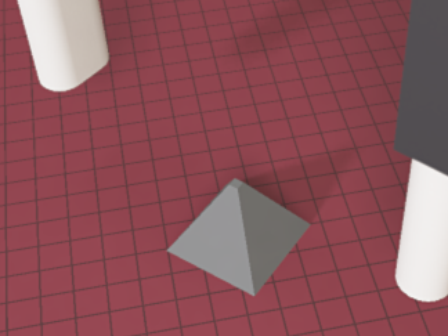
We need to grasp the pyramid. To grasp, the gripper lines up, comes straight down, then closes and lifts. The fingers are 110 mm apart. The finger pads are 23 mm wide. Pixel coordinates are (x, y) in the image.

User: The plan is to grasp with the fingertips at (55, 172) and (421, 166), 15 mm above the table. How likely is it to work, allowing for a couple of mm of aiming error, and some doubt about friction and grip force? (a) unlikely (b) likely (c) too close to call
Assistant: a
